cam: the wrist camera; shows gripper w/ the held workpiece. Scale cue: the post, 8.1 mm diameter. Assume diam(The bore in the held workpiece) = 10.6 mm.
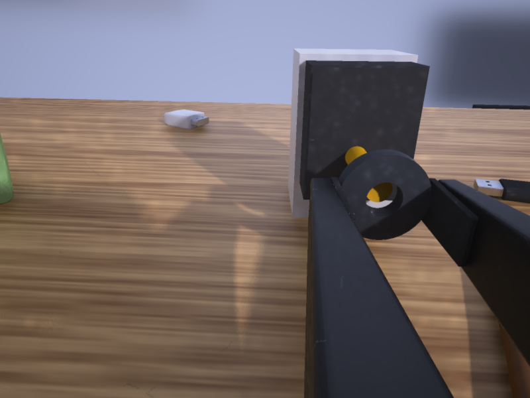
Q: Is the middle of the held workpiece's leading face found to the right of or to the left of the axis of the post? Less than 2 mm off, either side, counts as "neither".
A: neither
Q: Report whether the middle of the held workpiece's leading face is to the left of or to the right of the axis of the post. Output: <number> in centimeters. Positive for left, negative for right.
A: 0.0
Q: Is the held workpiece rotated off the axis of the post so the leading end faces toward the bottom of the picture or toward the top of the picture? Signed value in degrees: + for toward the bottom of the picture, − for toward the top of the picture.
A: 0
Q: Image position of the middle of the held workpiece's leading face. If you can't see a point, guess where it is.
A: [379, 191]
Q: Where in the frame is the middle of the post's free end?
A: [378, 190]
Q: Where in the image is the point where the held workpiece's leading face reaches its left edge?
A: [334, 191]
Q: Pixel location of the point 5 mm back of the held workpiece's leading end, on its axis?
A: [383, 198]
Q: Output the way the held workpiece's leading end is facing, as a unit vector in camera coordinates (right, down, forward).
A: [0.00, -0.41, 0.91]
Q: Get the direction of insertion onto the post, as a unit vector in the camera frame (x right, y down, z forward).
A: [0.00, -0.41, 0.91]
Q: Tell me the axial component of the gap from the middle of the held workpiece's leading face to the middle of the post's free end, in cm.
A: 0.2
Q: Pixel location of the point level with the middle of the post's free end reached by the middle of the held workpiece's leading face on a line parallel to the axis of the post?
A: [377, 189]
